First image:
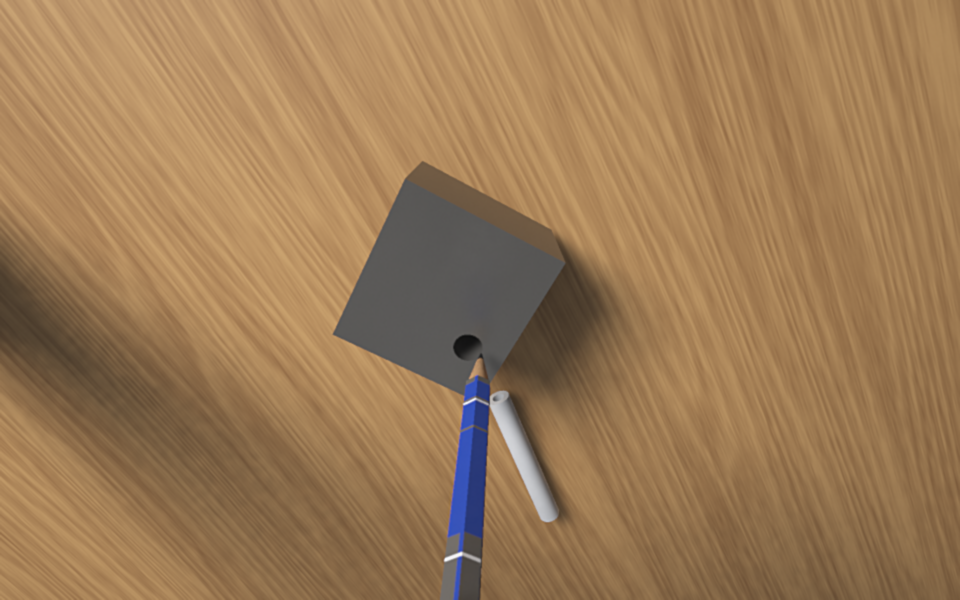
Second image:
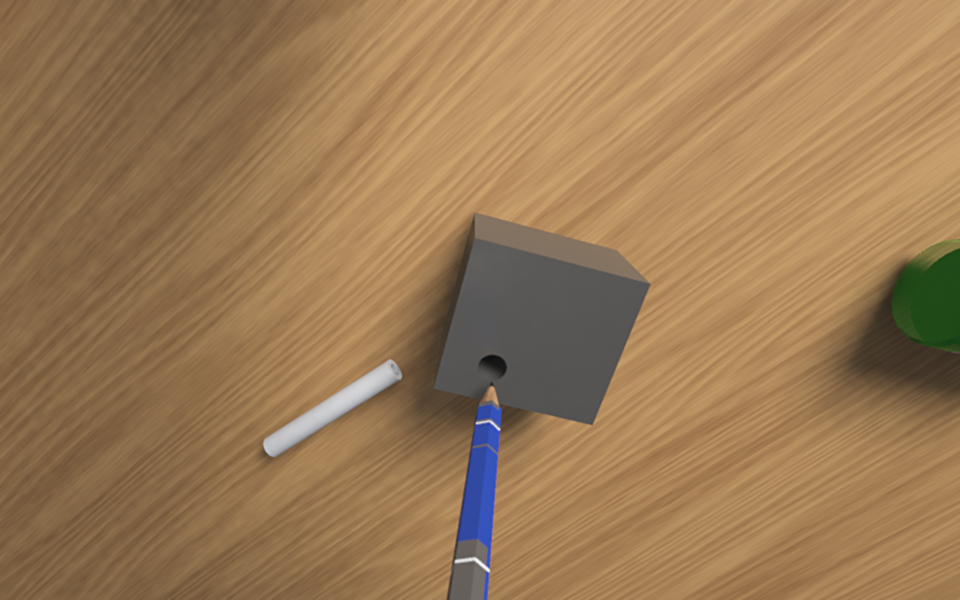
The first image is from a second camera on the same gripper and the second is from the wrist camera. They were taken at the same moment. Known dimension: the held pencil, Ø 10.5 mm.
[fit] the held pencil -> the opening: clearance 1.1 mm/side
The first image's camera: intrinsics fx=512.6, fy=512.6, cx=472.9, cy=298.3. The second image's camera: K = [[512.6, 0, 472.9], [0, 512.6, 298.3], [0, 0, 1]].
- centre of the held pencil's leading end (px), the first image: (481,354)
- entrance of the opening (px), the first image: (467,347)
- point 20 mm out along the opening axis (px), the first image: (465,371)
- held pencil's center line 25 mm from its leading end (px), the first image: (478,390)
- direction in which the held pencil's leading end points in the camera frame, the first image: [0.06, -0.46, 0.89]
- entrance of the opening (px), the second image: (492,367)
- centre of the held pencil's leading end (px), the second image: (491,382)
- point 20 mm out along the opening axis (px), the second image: (494,391)
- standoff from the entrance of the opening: 3.0 mm
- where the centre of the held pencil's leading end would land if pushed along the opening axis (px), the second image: (491,379)
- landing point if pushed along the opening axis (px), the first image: (481,350)
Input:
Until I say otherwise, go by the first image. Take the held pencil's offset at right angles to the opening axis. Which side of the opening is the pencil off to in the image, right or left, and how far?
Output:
Right, 5.8 mm
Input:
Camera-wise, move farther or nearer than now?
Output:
Nearer
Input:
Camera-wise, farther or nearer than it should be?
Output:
Farther
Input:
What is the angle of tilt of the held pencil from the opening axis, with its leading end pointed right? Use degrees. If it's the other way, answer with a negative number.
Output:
1
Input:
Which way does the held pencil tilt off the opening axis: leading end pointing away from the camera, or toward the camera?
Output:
toward
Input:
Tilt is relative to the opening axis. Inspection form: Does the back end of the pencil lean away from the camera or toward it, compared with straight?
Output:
The back end leans 5° away from the camera.
